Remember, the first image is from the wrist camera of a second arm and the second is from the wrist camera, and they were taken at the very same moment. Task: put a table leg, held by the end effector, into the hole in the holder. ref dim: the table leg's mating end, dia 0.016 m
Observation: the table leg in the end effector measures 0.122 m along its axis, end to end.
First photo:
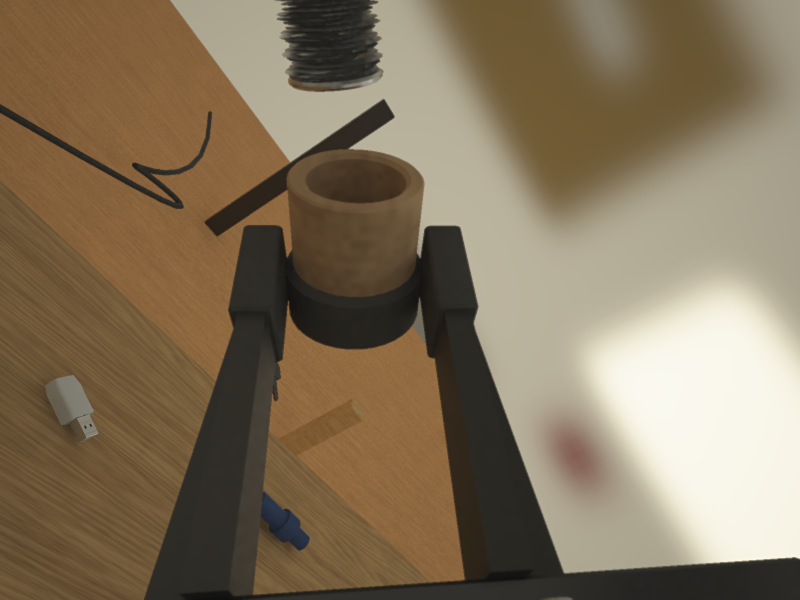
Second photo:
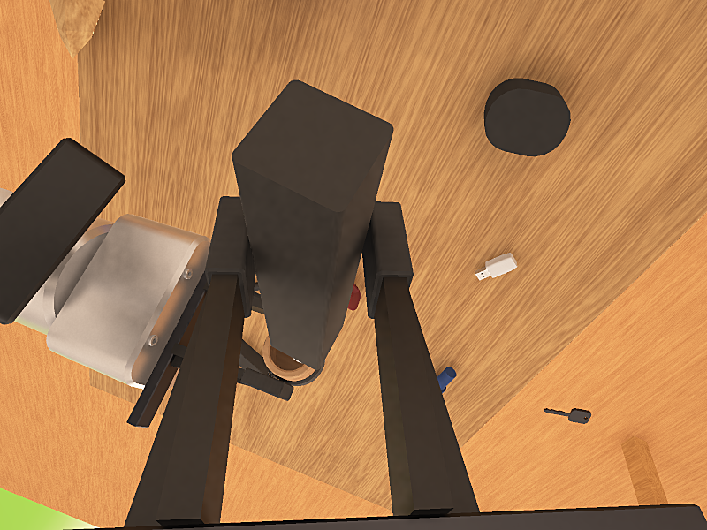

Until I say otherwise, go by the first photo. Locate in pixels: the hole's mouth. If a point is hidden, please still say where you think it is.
[356, 176]

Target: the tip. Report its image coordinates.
[336, 80]

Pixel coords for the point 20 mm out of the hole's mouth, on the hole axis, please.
[358, 46]

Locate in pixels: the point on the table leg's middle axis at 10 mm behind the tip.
[327, 10]

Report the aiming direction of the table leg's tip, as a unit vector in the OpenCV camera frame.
[0.06, 0.81, 0.58]

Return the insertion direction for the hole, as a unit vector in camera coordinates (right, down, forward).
[-0.07, 0.77, 0.63]

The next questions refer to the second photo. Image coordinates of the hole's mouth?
[289, 349]

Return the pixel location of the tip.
[307, 344]

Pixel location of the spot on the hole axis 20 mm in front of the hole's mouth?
[281, 342]

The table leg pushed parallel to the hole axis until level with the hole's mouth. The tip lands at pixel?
[310, 348]

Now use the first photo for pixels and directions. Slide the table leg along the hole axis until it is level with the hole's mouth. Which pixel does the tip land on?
[336, 155]

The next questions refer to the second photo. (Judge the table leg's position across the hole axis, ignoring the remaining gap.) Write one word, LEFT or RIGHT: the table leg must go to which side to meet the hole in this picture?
LEFT

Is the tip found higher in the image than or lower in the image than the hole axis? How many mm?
higher, 0.4 mm

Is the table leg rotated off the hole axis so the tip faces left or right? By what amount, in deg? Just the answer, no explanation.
left, 7°

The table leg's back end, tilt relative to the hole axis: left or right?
right

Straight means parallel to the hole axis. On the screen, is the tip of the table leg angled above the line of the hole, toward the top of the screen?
No

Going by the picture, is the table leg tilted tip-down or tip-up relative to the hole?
tip-down

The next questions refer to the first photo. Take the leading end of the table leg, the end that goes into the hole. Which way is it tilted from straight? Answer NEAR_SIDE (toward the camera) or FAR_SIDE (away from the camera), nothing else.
NEAR_SIDE

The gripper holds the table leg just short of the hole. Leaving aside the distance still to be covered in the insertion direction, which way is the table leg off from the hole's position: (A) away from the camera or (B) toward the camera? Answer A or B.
A
